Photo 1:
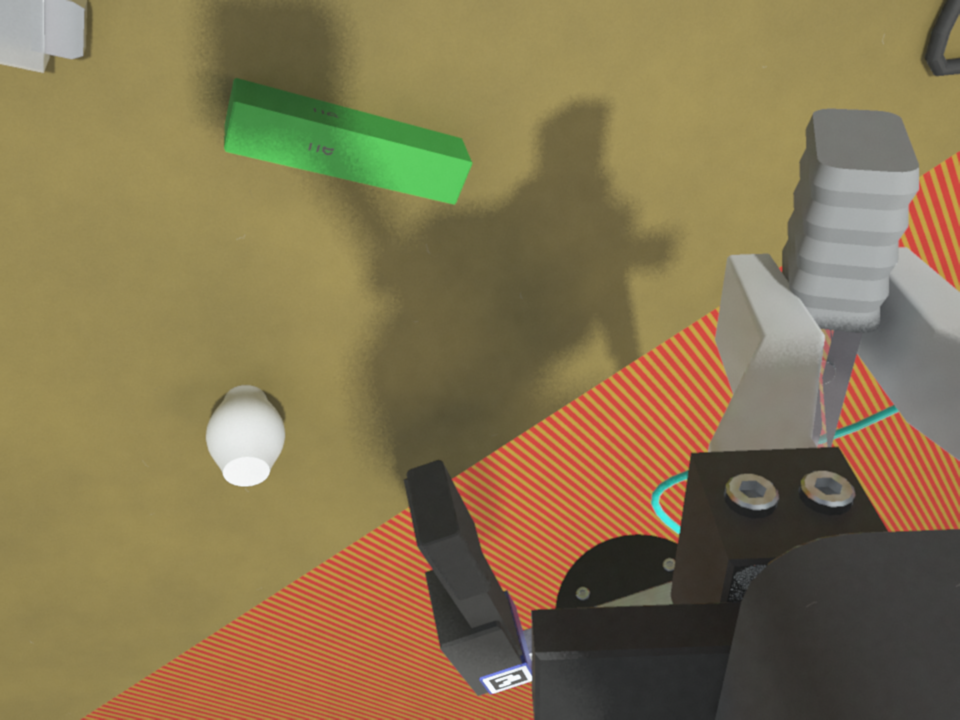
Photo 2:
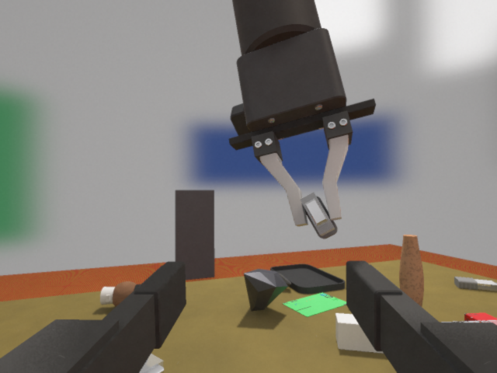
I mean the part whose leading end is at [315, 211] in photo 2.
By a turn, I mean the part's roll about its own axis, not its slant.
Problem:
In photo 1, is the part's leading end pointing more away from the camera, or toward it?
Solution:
Away
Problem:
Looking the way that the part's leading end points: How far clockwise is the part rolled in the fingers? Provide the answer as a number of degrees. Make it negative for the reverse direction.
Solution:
18
